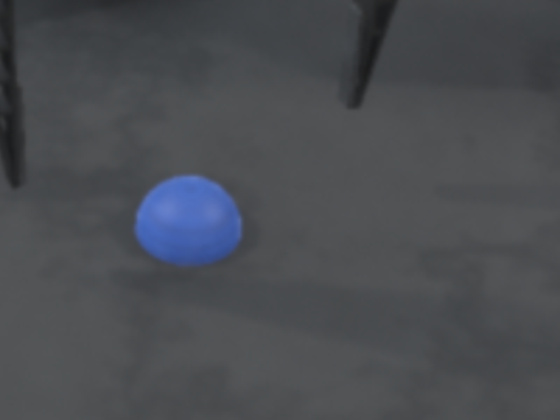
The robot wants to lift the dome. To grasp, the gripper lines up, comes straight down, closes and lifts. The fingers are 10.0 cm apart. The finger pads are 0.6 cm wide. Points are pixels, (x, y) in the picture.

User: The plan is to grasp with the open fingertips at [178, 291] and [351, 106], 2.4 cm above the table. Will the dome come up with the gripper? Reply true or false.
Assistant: false
